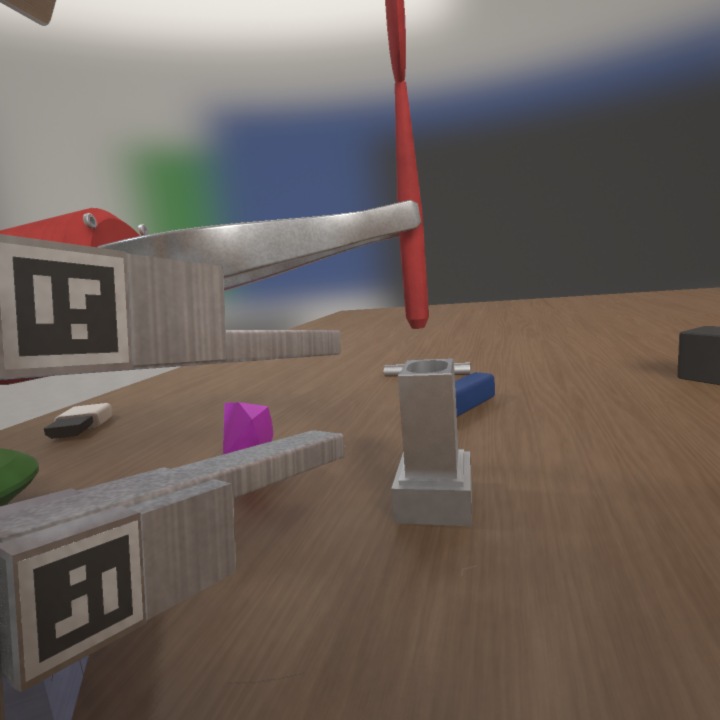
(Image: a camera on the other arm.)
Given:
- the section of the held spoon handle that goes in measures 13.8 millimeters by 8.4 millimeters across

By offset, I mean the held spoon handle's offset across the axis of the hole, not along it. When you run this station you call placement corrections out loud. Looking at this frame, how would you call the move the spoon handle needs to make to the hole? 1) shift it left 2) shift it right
2
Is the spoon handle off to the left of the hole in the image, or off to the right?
It's off to the left.
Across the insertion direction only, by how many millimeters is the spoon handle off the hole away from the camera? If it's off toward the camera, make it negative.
+16.9 mm
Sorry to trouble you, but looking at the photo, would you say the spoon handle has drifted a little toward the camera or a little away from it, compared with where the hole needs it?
away
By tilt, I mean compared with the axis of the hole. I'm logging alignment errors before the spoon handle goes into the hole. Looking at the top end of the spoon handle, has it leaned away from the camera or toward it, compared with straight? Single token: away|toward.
toward
